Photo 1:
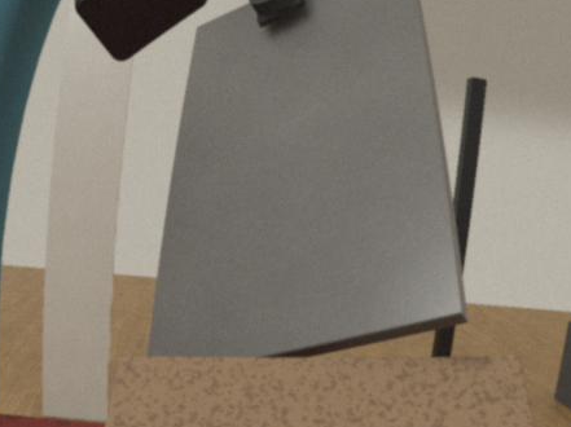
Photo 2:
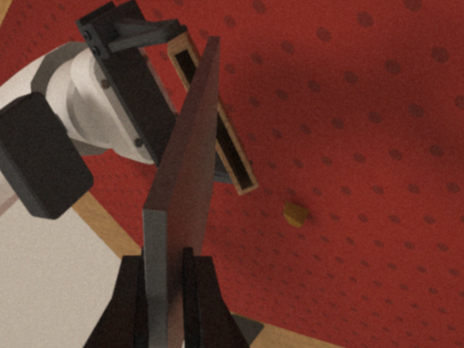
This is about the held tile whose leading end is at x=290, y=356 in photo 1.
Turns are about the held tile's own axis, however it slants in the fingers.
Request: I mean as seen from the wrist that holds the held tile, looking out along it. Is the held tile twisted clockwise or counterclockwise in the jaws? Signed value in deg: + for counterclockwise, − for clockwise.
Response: 0
